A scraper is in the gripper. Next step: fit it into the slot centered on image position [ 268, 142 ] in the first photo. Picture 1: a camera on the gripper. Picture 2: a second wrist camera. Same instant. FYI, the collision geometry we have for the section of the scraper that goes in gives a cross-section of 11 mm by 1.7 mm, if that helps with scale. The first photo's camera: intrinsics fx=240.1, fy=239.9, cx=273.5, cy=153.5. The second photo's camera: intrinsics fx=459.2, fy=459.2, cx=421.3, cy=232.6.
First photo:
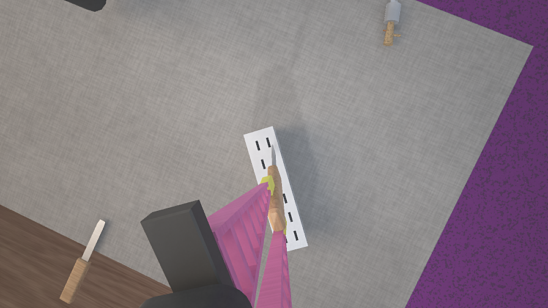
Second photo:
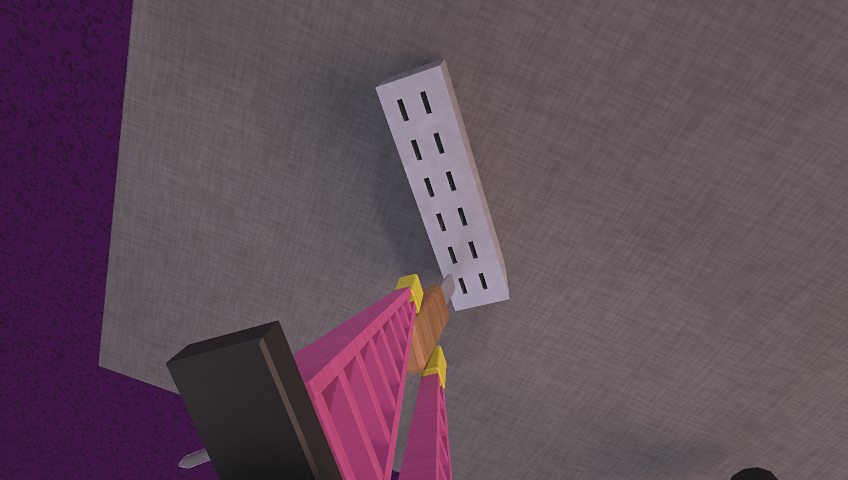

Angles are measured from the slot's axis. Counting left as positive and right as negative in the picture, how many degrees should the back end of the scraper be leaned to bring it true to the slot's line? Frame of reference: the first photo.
5°
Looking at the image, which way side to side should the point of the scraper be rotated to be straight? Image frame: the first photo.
Right
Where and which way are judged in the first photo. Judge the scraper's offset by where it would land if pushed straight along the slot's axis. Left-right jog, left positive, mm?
6.4 mm
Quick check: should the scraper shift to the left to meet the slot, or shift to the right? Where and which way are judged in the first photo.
It should shift to the left.
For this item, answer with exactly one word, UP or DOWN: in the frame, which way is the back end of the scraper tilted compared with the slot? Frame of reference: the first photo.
DOWN
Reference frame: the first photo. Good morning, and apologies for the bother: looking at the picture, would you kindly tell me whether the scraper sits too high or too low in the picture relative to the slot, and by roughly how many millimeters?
Too low, by 6.3 mm
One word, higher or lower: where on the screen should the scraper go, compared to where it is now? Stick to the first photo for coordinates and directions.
higher
